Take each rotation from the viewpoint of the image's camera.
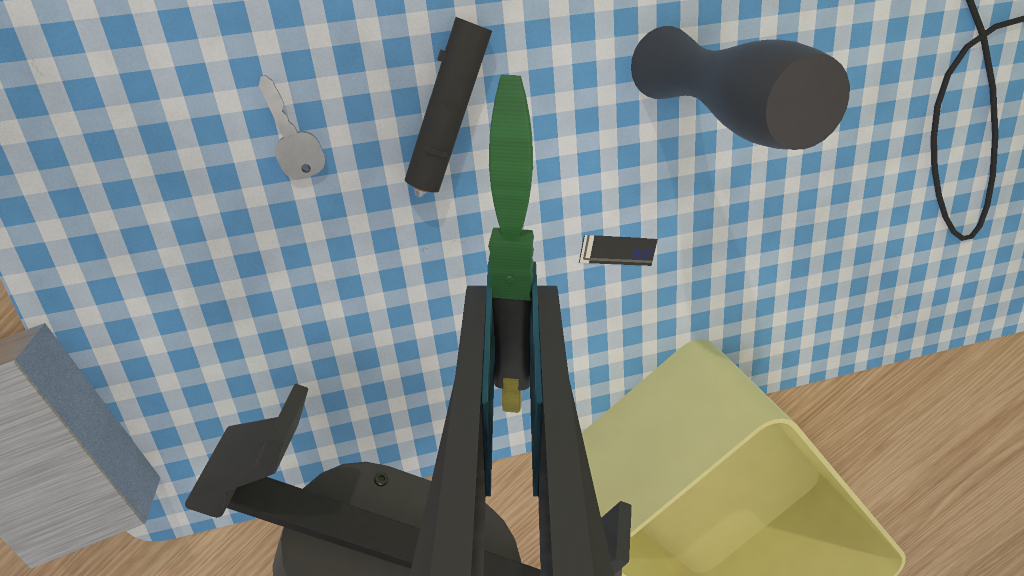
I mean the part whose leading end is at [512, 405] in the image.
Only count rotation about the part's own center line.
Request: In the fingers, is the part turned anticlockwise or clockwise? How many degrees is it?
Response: clockwise, 7 degrees

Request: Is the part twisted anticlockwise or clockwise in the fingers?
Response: clockwise

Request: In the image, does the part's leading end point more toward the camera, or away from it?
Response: away
